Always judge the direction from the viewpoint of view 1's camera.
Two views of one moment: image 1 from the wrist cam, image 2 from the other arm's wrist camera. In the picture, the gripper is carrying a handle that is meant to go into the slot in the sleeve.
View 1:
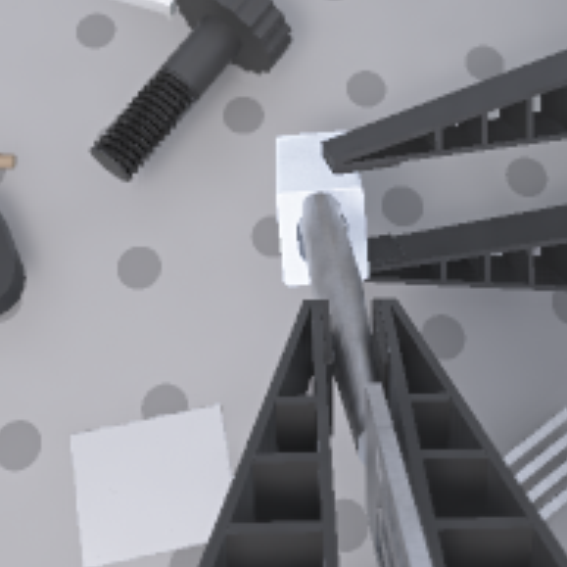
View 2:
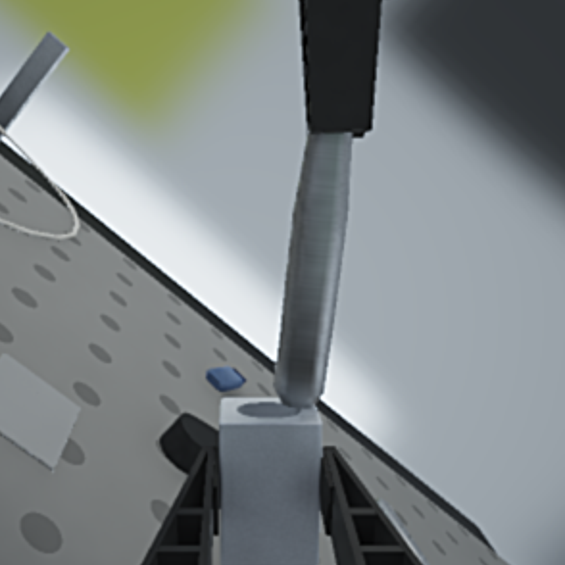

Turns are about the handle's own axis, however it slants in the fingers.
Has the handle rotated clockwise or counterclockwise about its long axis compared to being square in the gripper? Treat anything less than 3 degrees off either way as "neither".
neither
